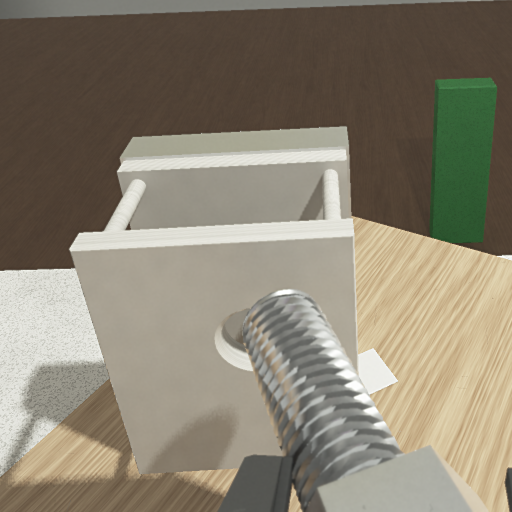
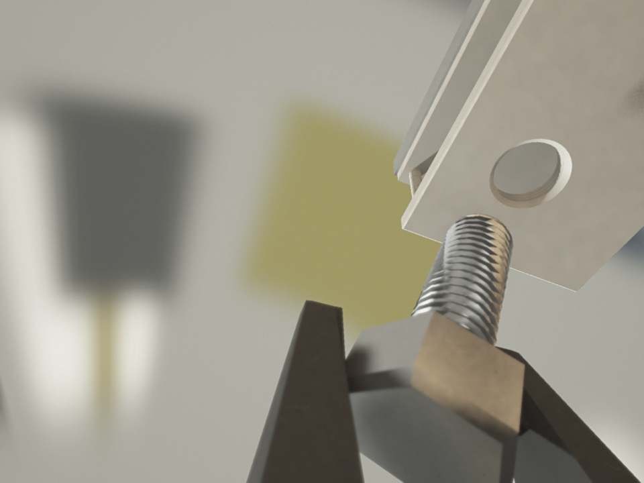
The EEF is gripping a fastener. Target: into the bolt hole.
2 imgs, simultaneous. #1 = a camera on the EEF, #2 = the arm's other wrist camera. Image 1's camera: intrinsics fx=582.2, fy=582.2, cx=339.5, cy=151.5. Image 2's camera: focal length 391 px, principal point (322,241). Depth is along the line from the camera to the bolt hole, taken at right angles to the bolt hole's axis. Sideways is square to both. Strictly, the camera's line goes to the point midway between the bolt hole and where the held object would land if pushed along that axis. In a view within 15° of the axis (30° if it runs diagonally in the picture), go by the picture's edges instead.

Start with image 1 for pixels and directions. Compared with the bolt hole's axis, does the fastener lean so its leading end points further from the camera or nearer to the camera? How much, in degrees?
Further, 9 deg
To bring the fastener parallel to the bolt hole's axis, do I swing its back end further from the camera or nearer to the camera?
Further
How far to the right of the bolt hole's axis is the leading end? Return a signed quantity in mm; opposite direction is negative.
+5.5
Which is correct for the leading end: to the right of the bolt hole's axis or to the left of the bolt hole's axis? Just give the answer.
Right
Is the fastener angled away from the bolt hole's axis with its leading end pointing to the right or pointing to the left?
Left
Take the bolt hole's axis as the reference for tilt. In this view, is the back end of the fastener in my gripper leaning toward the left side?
No
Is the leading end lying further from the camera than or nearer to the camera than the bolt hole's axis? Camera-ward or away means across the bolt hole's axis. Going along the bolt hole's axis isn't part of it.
Nearer
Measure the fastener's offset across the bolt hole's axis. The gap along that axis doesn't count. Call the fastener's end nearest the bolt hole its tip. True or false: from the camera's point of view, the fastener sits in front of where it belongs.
True
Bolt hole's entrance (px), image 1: (258,340)
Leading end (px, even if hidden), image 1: (281,322)
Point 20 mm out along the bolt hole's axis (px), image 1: (251,400)
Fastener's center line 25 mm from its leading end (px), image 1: (313,394)
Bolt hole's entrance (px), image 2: (529,175)
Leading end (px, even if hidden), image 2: (478,240)
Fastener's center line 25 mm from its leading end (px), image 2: (464,286)
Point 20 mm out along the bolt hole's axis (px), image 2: (552,206)
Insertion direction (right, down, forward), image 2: [0.12, -0.57, 0.81]
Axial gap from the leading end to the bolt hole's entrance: 14.7 mm
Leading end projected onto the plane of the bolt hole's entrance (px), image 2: (470,216)
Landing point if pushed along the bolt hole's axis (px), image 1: (283,282)
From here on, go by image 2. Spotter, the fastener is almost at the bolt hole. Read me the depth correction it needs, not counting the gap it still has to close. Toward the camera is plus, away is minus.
+4.5 mm
